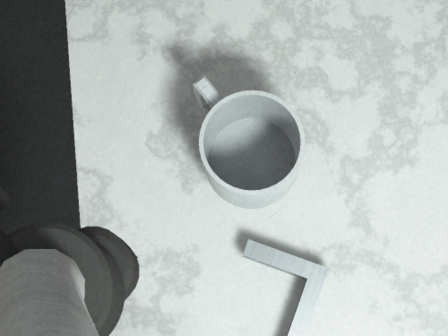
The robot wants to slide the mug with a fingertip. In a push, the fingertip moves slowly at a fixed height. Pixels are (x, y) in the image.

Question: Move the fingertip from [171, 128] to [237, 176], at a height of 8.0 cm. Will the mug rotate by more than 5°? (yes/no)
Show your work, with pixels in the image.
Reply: In the image, it goes mostly right.
The center of mass is at [247, 148]. Projected to the push's height, it's at [247, 140].
The push's line passes below the center of mass.
Pushing right, below the center of mass, turns it counterclockwise.
Answer: yes
